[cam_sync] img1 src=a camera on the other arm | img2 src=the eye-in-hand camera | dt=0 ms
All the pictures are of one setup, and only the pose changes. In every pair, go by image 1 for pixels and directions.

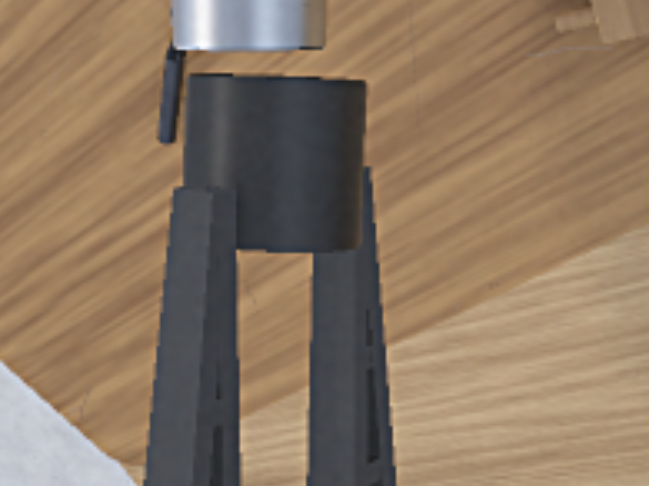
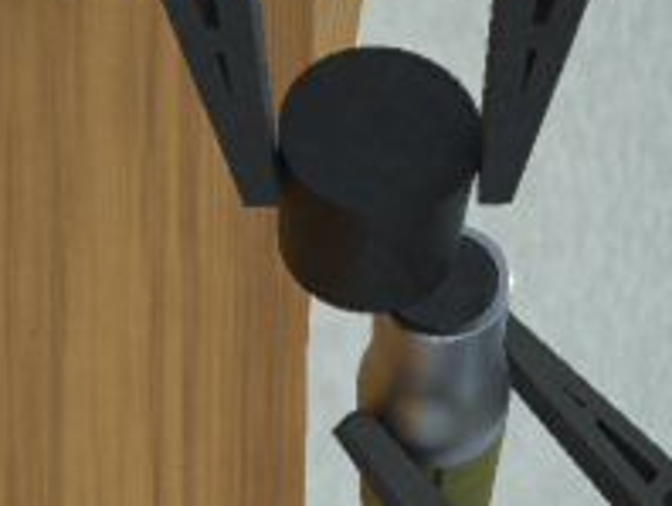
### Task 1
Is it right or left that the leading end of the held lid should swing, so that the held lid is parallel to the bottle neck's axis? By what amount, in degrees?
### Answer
2 deg left

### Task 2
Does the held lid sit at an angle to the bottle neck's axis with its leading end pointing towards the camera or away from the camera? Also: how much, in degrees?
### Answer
5 deg away
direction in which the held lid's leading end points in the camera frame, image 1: [0.04, -1.00, -0.07]

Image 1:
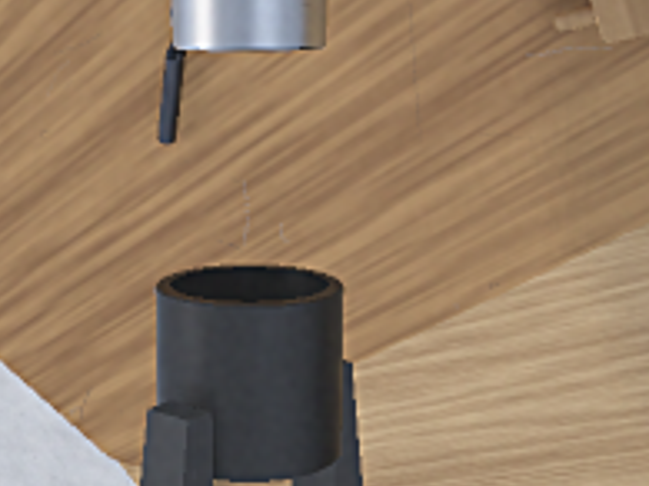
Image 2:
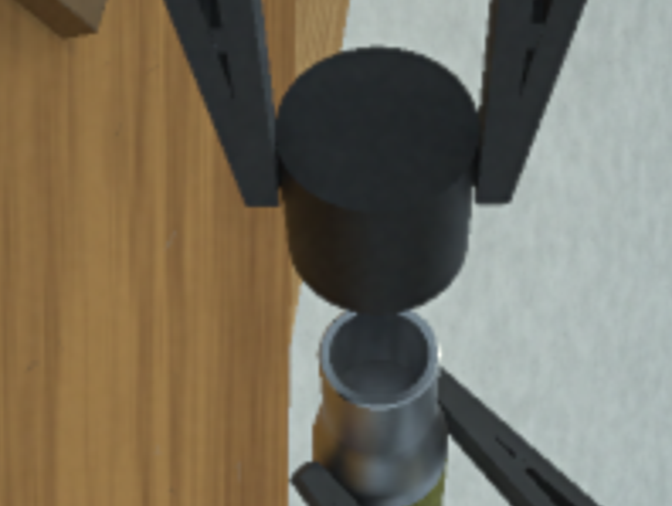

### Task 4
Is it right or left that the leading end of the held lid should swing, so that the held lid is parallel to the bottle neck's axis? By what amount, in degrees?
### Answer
0 deg

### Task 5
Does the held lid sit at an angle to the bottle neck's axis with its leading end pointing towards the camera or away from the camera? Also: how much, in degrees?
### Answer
0 deg
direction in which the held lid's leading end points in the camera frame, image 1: [0.00, -0.99, -0.15]

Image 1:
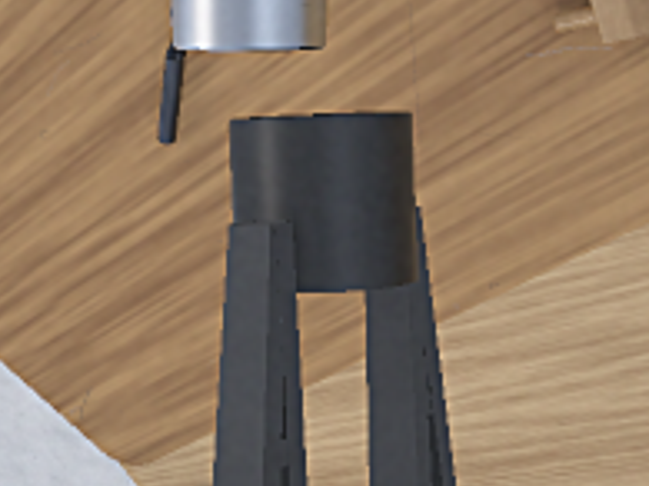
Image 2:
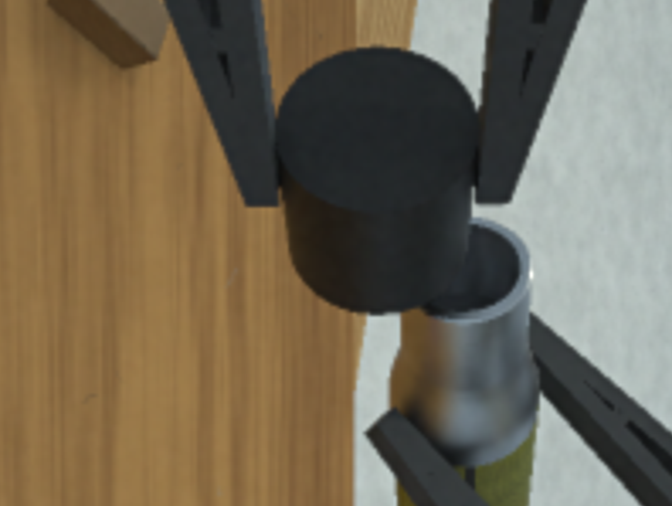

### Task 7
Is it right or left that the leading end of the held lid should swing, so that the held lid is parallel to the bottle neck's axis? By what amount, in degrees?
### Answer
3 deg right

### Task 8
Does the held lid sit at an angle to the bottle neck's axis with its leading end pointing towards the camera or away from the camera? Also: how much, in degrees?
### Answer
6 deg away
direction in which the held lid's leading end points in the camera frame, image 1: [-0.04, -1.00, -0.05]
